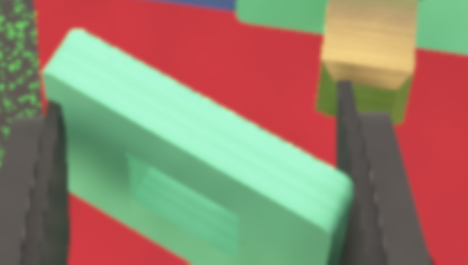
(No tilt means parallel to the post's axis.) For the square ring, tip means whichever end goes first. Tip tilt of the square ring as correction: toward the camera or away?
As correction, the tip should be tilted 10° away from the camera.
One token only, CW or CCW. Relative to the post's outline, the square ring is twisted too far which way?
CW
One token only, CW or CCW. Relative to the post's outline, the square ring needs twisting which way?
CCW
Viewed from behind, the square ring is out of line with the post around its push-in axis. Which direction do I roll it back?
Counterclockwise
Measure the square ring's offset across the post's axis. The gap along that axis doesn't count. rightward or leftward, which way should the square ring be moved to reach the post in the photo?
rightward
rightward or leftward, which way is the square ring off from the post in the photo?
leftward
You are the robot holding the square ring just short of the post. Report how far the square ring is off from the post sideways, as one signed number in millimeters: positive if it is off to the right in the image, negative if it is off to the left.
-13.1 mm
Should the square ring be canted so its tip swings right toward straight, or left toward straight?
Left
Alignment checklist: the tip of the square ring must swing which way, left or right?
left
